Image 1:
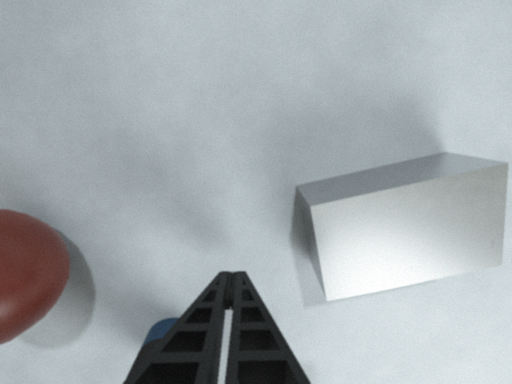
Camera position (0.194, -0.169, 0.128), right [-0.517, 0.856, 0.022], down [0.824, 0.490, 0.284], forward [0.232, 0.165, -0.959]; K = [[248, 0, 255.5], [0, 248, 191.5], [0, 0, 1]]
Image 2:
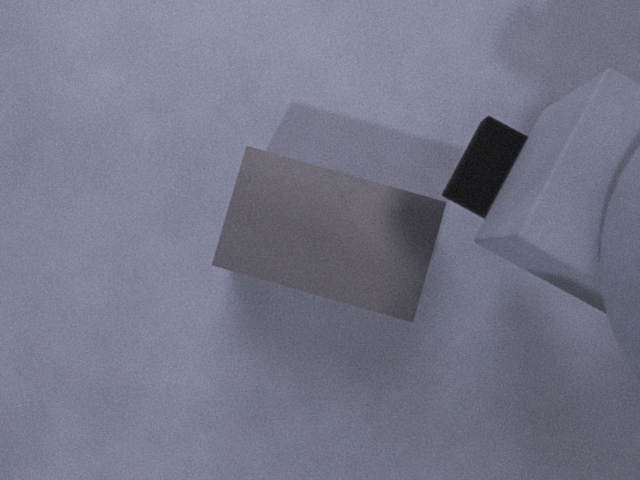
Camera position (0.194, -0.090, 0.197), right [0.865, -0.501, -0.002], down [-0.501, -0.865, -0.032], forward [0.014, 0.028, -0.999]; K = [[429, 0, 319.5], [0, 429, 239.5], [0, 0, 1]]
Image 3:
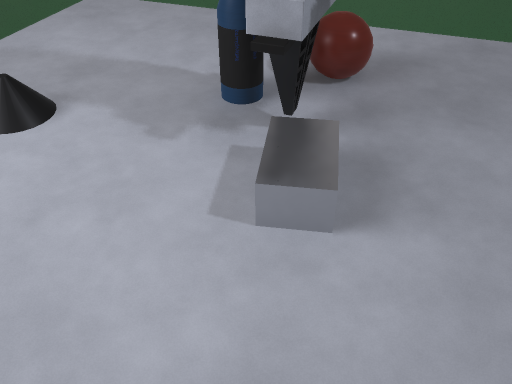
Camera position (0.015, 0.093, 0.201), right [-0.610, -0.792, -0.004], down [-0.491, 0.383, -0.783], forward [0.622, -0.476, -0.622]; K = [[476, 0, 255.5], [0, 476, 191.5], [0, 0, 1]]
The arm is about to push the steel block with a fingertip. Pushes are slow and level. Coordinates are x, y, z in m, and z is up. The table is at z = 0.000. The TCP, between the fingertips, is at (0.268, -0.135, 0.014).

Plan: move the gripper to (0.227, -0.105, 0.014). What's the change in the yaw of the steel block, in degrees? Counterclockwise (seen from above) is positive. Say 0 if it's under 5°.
0
